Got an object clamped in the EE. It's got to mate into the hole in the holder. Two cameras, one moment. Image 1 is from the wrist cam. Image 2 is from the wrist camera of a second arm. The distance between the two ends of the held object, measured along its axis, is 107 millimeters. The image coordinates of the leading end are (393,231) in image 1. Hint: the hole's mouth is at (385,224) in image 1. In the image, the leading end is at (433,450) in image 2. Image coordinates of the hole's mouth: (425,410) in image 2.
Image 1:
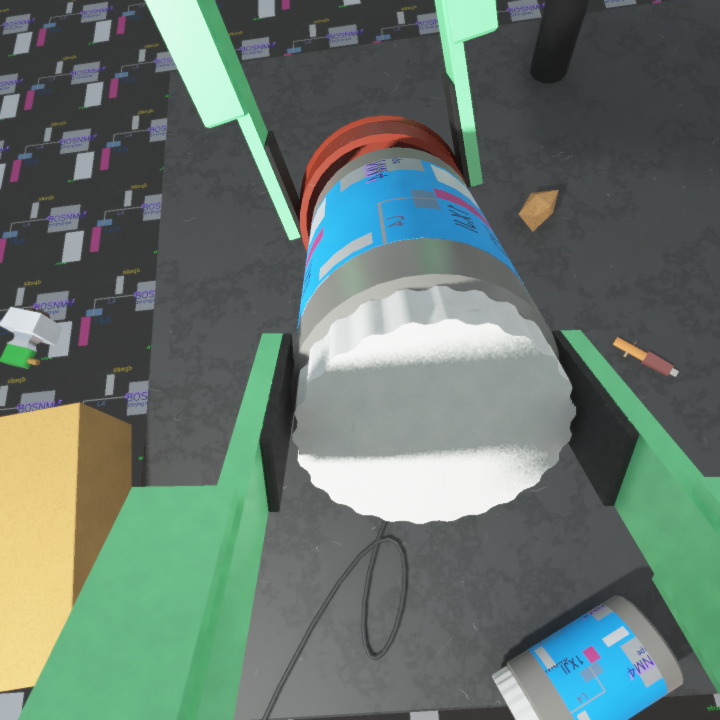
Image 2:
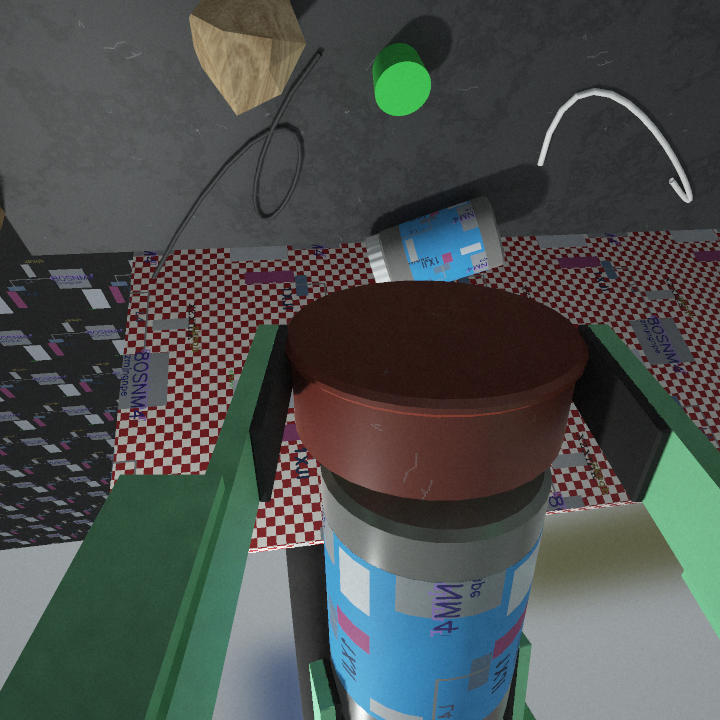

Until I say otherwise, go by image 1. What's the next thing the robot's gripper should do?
Shift the object 2 mm to the left and 2 mm further from the camera. Then guide it straight in.
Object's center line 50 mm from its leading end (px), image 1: (406,298)
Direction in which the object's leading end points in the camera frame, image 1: [-0.02, -0.60, 0.80]
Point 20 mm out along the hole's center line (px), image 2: (422,471)
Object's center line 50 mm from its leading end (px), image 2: (424,580)
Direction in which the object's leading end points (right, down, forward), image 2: [-0.01, -0.89, -0.45]
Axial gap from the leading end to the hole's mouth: 12 mm
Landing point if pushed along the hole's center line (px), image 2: (435,413)
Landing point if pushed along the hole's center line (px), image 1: (390,219)
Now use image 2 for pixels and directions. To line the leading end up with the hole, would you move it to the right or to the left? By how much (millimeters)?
Left, 3 mm
